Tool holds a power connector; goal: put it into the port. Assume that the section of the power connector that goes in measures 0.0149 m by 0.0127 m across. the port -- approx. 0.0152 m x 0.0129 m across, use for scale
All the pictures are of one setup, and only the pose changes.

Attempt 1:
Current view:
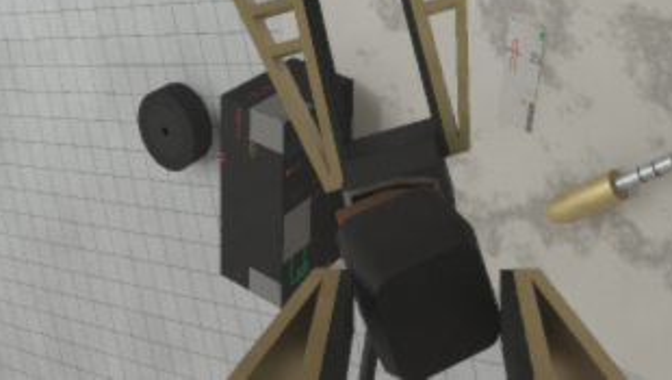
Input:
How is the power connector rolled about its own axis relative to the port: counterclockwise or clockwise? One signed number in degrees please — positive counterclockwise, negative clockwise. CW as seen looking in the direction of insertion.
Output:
2

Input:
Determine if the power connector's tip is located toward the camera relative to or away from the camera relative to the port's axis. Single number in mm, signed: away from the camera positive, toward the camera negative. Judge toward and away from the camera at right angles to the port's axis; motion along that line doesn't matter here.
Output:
-0.7

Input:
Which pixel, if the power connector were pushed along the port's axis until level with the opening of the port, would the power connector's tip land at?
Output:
x=387, y=214

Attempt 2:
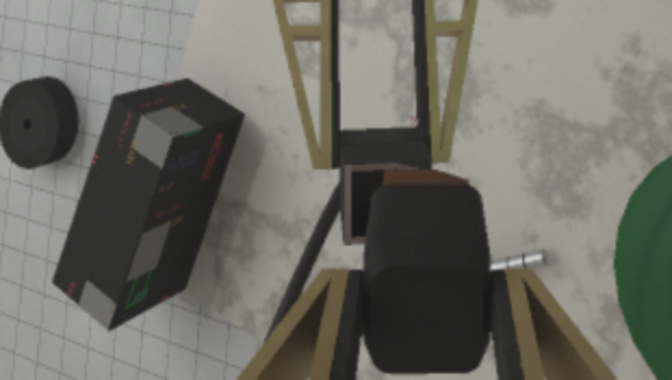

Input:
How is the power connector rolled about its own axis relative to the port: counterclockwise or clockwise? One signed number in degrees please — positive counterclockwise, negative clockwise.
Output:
0

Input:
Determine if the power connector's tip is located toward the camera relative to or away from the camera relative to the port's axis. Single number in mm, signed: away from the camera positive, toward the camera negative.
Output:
-5.6

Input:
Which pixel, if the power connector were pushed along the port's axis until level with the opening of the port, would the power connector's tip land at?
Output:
x=411, y=163

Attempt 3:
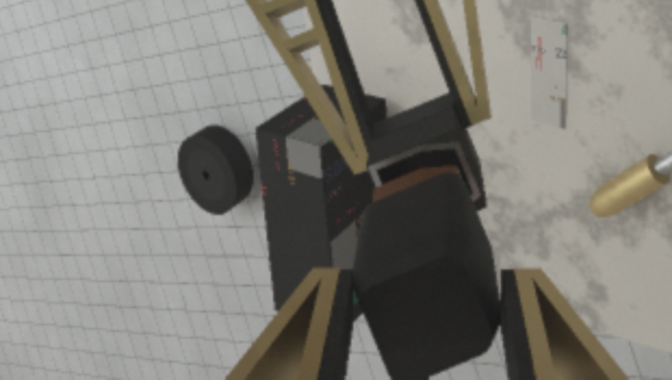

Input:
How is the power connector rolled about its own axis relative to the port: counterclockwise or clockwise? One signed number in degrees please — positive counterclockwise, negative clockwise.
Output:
0

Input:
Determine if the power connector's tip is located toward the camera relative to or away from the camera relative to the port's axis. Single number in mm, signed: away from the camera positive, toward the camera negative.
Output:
-0.1

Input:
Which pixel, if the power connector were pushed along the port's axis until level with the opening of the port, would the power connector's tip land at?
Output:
x=426, y=185

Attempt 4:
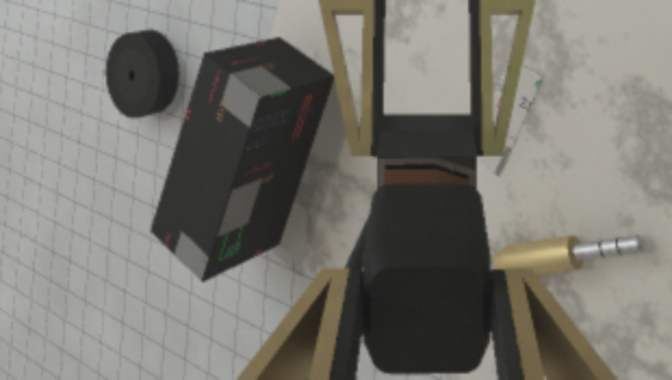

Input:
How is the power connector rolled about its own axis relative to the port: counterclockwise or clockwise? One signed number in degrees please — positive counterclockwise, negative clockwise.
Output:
0

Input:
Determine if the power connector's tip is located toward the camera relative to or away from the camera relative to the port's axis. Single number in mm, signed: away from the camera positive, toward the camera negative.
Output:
0.0

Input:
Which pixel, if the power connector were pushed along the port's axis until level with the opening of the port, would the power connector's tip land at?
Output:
x=426, y=200

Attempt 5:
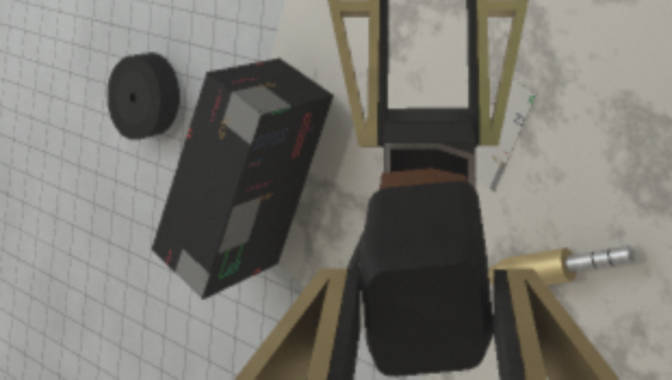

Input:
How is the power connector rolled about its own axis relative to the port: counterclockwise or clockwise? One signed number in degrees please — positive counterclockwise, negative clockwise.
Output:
5

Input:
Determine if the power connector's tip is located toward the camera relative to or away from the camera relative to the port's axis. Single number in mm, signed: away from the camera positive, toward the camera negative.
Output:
-1.8

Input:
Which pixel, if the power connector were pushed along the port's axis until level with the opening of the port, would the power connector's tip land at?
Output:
x=426, y=173

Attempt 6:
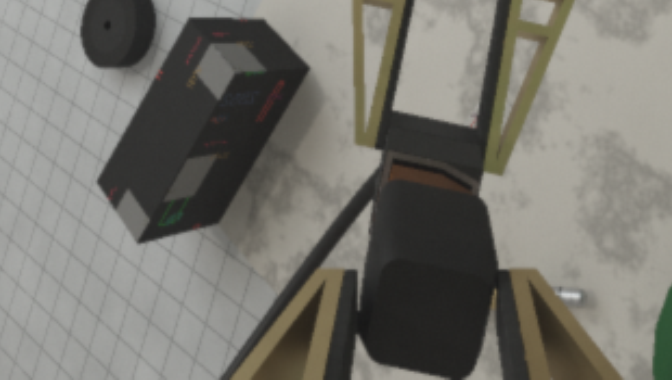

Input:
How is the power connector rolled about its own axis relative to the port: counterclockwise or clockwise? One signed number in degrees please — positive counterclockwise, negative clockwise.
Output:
0

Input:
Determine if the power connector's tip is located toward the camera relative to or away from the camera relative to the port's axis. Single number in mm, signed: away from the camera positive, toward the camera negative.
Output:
0.0

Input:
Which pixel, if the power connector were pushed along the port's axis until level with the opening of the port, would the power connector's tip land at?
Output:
x=426, y=202

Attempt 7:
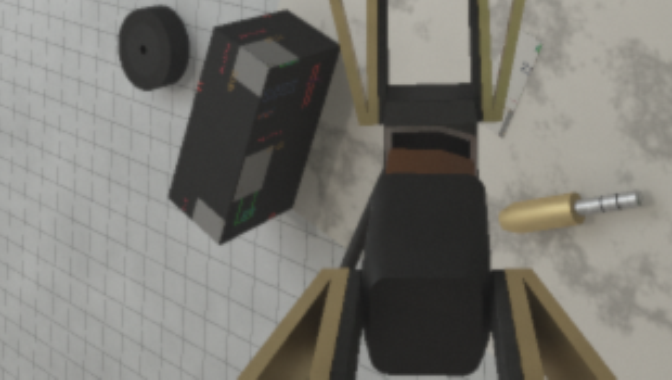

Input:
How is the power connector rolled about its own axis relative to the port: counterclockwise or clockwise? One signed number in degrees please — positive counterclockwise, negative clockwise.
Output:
-1

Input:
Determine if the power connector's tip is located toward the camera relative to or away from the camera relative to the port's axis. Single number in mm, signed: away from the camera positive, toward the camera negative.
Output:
-2.1

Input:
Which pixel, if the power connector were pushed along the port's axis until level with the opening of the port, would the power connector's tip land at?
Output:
x=431, y=154

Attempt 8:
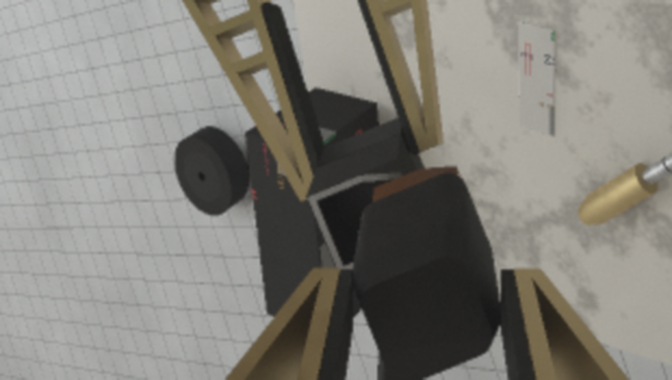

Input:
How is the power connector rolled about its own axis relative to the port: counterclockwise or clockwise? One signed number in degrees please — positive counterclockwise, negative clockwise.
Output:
-1

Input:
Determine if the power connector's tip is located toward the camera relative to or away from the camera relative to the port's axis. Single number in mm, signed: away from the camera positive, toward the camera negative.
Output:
-5.7

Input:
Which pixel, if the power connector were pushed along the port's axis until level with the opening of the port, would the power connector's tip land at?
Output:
x=427, y=194
